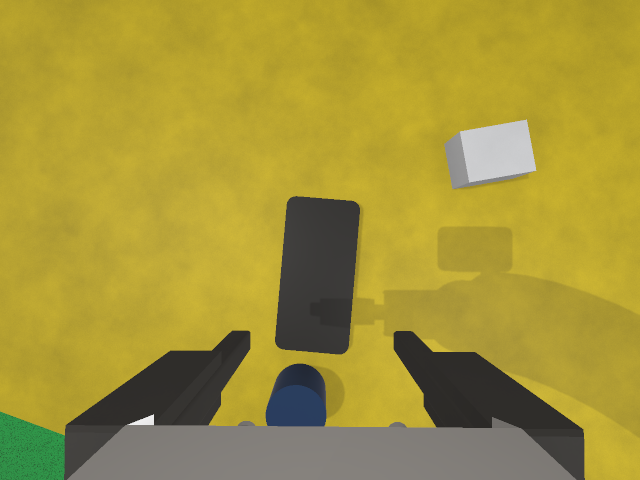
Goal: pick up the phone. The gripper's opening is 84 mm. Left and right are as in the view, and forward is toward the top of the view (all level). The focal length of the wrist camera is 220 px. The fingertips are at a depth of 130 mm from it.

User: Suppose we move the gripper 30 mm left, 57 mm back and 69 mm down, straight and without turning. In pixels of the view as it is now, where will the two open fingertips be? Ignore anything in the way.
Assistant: (241, 370) and (335, 370)

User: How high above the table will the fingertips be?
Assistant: 18 mm

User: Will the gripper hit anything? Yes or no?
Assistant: No
